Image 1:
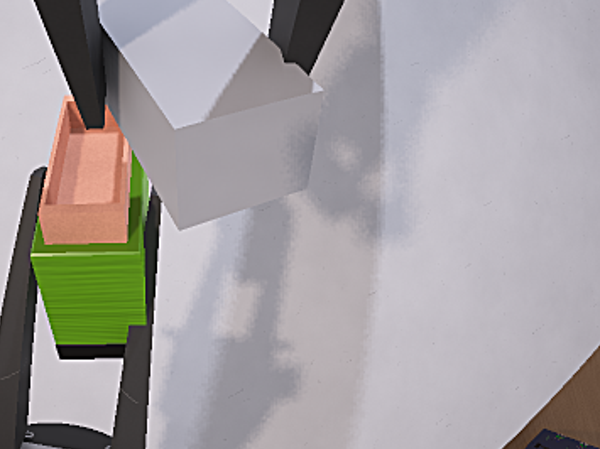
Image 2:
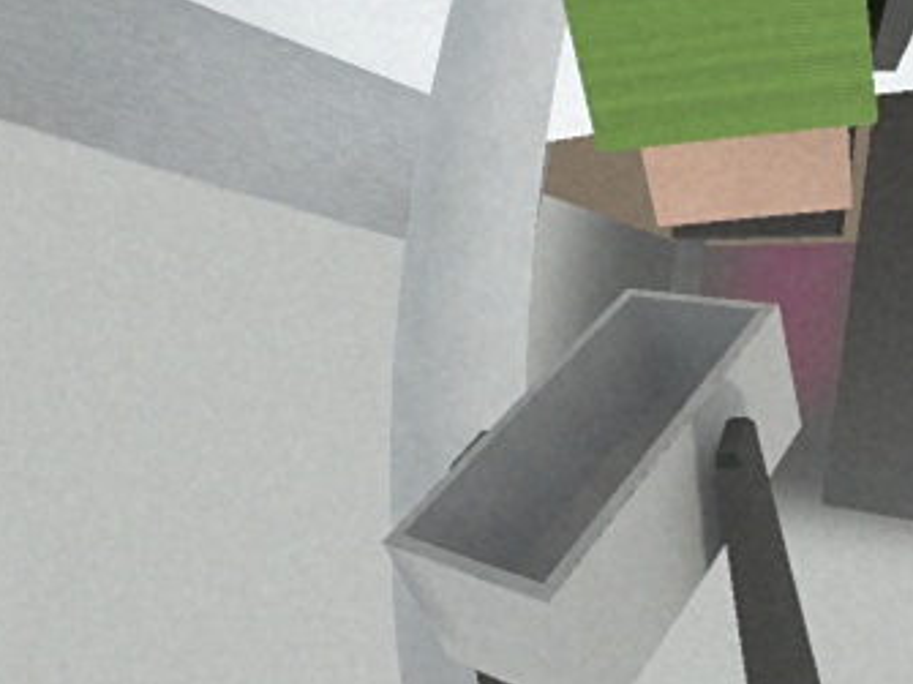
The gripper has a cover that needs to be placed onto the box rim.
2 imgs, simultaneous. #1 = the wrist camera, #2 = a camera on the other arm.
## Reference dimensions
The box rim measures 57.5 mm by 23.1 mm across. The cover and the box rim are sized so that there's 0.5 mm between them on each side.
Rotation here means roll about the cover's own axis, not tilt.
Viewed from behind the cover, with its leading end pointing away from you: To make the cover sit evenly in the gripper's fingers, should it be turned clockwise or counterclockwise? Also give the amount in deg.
clockwise, 22°

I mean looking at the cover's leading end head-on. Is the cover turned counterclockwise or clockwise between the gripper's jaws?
clockwise

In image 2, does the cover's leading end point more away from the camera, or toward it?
toward
